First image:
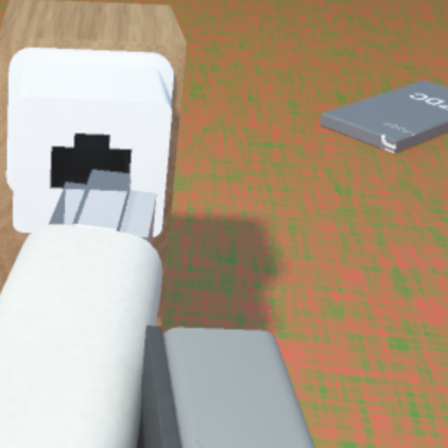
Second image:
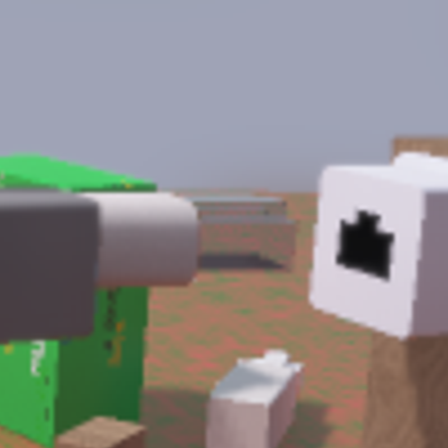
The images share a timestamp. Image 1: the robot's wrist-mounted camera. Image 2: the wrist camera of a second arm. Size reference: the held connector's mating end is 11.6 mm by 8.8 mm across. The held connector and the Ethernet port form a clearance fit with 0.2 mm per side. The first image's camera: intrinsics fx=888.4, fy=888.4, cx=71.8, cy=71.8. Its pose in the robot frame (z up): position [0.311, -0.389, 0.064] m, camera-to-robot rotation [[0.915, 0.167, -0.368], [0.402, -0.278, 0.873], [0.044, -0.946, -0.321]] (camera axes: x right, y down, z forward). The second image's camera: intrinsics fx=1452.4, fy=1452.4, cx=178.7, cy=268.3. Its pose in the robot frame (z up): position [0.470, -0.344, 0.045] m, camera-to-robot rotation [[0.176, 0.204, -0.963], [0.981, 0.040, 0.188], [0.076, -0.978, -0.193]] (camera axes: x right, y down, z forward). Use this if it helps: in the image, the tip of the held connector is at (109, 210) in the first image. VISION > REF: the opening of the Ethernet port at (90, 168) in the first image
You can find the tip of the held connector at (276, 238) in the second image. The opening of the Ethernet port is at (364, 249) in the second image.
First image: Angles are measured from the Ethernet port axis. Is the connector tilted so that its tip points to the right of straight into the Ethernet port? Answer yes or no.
yes
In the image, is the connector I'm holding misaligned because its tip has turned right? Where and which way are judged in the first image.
Yes
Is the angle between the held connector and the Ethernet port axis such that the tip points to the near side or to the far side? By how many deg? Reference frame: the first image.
far side, 1°
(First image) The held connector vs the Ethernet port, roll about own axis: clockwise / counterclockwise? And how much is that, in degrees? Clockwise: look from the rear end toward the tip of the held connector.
0°
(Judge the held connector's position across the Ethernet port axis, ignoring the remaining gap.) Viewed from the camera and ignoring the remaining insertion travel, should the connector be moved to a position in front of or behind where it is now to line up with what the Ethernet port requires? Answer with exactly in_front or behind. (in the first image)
behind
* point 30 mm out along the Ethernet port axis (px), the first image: (95, 278)
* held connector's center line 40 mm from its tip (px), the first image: (45, 422)
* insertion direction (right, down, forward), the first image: [0.00, -0.32, 0.95]
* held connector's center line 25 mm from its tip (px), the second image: (109, 238)
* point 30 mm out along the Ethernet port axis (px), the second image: (197, 258)
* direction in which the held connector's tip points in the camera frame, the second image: [0.91, -0.01, 0.41]
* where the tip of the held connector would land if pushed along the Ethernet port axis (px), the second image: (375, 233)
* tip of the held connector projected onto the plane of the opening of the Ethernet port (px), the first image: (104, 152)
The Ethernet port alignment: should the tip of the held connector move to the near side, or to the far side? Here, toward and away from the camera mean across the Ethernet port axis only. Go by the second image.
far side
